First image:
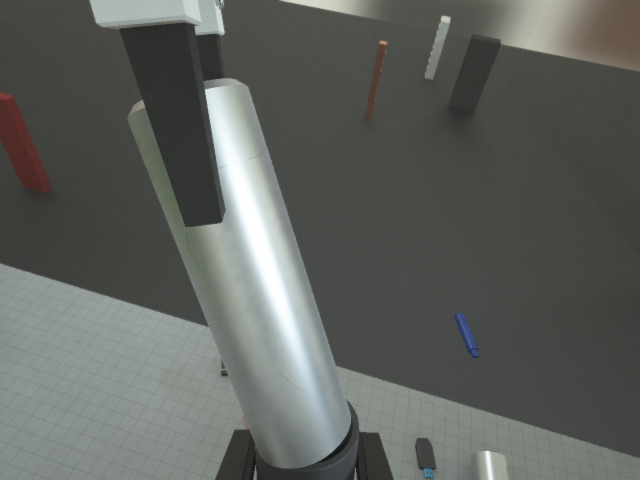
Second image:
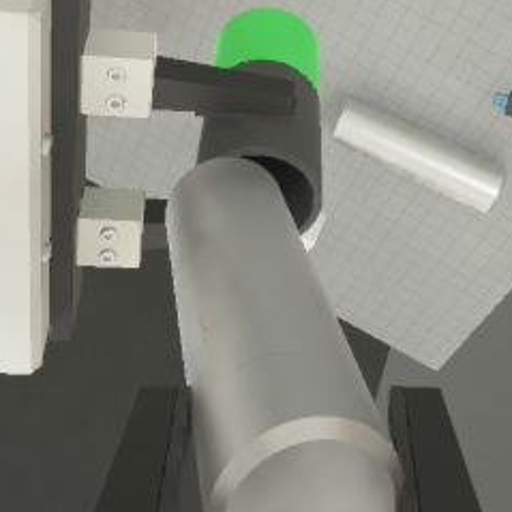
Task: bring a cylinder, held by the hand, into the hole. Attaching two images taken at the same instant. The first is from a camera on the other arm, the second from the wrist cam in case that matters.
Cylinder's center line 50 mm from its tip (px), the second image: (256, 323)
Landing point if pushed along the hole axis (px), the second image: (225, 196)
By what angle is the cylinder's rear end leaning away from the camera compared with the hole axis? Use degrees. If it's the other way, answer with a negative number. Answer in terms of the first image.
10
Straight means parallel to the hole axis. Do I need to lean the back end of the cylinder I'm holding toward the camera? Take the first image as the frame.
Yes.
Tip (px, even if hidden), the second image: (224, 208)
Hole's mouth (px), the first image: (307, 421)
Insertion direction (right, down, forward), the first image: [-0.04, 0.91, 0.42]
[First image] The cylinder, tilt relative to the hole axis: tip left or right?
Right
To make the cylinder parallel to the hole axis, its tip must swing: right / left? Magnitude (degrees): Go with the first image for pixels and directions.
Left, 18°
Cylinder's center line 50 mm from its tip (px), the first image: (251, 279)
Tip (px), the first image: (305, 433)
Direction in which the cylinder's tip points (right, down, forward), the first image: [0.28, 0.93, 0.25]
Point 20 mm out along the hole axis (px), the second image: (252, 259)
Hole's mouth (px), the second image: (256, 200)
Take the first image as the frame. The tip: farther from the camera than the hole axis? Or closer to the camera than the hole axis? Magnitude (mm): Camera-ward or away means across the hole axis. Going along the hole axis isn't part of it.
Closer, 7.9 mm
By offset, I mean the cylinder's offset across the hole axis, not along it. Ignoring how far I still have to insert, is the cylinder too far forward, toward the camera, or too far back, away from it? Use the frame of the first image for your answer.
It's too far forward.
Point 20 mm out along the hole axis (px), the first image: (308, 373)
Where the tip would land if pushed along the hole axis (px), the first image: (305, 443)
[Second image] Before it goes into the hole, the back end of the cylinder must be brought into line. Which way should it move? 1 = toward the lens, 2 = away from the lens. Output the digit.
2
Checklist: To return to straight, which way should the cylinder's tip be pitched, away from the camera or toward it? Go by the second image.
The tip should be pitched 18° toward the camera.
